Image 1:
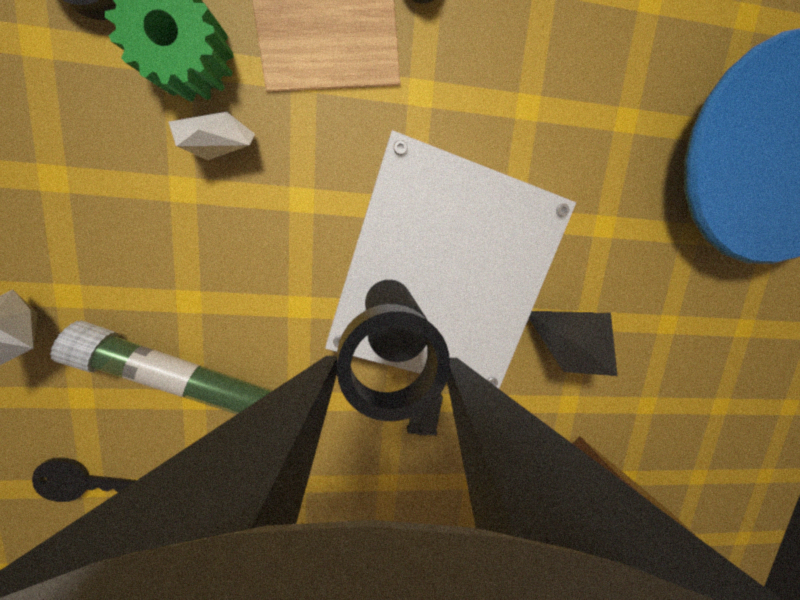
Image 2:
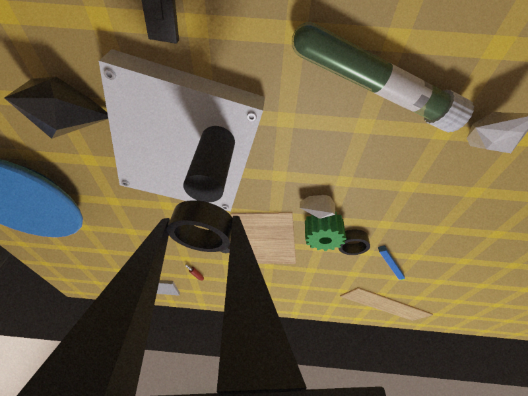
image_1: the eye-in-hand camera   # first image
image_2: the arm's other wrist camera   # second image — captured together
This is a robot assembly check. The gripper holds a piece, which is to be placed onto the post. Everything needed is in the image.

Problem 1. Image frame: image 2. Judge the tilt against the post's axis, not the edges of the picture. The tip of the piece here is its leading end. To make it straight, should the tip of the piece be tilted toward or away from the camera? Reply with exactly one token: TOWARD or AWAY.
AWAY

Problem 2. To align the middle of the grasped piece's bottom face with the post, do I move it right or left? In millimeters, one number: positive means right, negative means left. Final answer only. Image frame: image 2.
-5

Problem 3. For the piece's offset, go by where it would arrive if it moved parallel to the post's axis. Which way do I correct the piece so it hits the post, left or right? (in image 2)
left

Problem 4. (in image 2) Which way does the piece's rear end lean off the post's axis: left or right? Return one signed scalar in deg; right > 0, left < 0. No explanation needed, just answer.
-1.5
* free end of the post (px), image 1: (398, 333)
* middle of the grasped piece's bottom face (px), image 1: (389, 354)
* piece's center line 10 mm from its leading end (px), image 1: (394, 366)
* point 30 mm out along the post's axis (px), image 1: (411, 369)
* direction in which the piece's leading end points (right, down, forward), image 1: [-0.18, -0.15, 0.97]
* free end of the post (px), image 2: (203, 189)
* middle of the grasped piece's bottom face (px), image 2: (204, 218)
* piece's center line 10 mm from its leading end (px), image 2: (199, 235)
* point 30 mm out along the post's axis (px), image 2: (189, 234)
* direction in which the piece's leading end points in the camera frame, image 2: [0.13, -0.80, 0.59]
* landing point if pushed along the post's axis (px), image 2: (212, 189)
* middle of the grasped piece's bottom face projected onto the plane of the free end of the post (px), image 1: (384, 333)

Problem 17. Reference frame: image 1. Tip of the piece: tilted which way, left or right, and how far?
4.4° to the left

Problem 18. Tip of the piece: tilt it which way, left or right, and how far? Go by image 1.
4.4° to the right
